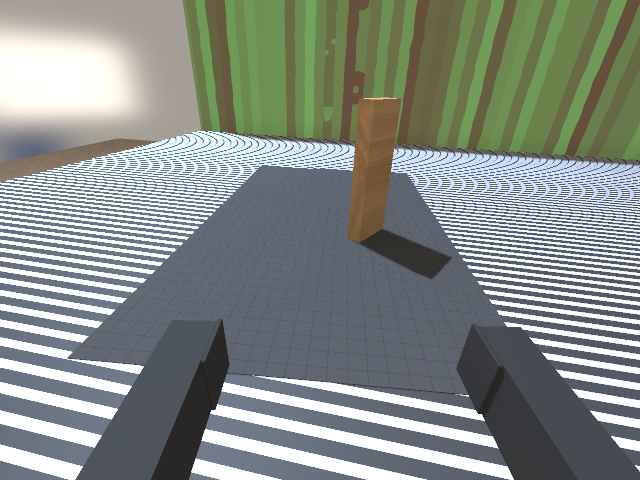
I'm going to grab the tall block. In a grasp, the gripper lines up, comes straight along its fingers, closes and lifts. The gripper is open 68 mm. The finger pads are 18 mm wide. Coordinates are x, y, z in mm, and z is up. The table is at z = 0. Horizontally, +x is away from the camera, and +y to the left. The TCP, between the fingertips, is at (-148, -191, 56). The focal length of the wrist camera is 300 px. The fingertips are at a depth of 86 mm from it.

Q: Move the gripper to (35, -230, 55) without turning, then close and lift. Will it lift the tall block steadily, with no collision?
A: Yes

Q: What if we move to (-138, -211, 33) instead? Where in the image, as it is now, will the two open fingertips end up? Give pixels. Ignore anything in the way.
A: (299, 369) and (491, 372)

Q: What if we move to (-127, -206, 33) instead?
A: (288, 345) and (463, 348)

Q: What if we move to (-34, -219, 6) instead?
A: (320, 270) and (416, 272)

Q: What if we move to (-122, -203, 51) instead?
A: (280, 298) and (463, 302)

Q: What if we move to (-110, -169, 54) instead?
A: (197, 271) and (368, 275)

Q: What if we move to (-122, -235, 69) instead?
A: (370, 258) and (566, 263)

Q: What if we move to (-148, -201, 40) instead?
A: (262, 379) and (480, 383)
